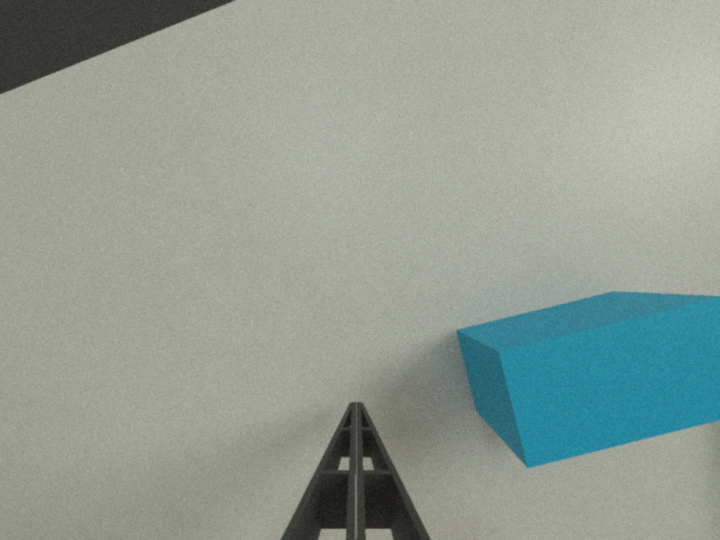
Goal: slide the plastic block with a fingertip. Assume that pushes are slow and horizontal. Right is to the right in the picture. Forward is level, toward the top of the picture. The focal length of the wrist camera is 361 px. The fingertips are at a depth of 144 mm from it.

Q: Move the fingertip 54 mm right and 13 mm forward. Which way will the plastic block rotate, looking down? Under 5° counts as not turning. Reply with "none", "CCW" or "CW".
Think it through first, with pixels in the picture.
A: The push goes from [356, 408] to [491, 374].
In the picture, it goes mostly right.
The center of mass is at [578, 363]. Projected to the push's height, it's at [562, 357].
The push's line passes through the center of mass.
Pushing right, through the center of mass, slides it with almost no turn.
Answer: none

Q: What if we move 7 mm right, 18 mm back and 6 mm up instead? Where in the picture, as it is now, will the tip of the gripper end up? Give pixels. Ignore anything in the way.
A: [375, 461]
